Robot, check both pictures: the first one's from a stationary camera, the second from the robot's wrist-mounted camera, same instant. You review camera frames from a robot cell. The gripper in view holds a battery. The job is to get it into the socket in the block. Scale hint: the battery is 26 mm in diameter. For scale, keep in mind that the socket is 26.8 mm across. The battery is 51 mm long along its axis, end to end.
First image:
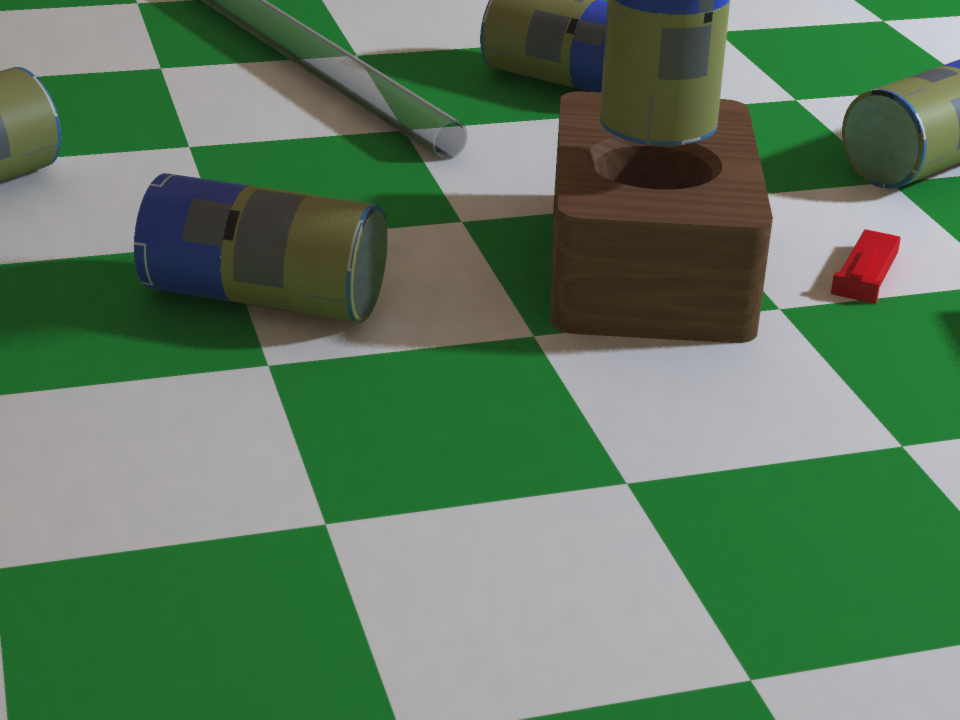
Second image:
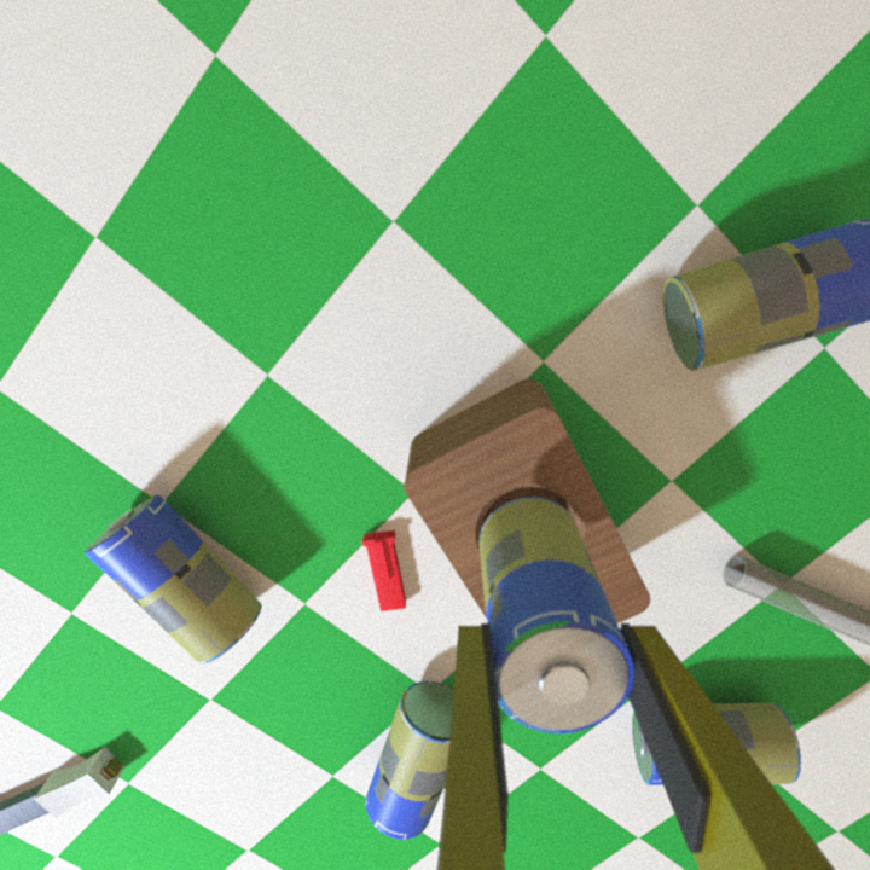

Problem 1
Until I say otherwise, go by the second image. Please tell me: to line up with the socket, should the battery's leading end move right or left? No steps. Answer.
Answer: right
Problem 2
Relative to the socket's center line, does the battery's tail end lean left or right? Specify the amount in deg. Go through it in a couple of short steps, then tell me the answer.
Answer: Leading end at [528, 541]
50 mm back along its center line: [563, 681]
If it were straight, that would be at [562, 683]
The difference has a component of 2.1 px right
At about 5.48 px/mm, that's 2.1 / 5.48 = 0.4 mm
Its tail end leans asin(0.4 / 50) = 0° that way
Answer: 0°
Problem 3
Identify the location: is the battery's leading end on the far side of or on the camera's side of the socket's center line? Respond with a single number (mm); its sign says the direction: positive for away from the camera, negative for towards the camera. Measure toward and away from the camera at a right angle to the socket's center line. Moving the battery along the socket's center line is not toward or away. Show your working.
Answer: The second image: leading end at [528, 541], socket at [530, 532]
The first image: leading end at [658, 123], socket at [654, 161]
Let g be the gap along the axis, d the offset away from the second image's camera, and s the offset to the right in the second image
s ≈ -0.8 mm
In the second image it looks 2.1 mm out along the axis: 0.51 g + 0.86 d = 2.1
In the first image it looks 8.3 mm out along the axis: 0.92 g + 0.39 d + 0.07 s = 8.3
Solving: g = 10.7 mm, d = -3.9 mm
Answer: -3.9
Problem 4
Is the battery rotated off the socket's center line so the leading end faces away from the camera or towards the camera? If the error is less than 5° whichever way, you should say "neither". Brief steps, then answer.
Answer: If it were straight, the battery would be seen about 32° from end-on
It's seen about 31° from end-on
Its tail end leans 32 - 31 = 1° towards the camera, so its leading end points away from the camera
Answer: neither
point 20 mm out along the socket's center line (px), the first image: [662, 77]
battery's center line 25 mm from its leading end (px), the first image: [667, 15]
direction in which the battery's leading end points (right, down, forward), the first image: [-0.03, 0.86, 0.51]
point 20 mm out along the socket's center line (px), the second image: [540, 573]
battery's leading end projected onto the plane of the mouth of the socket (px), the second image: [524, 520]
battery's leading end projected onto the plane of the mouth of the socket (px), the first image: [653, 168]
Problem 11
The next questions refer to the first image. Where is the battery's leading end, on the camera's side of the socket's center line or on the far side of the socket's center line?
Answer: camera's side
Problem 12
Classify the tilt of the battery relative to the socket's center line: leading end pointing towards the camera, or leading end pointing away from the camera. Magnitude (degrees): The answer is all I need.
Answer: 0°
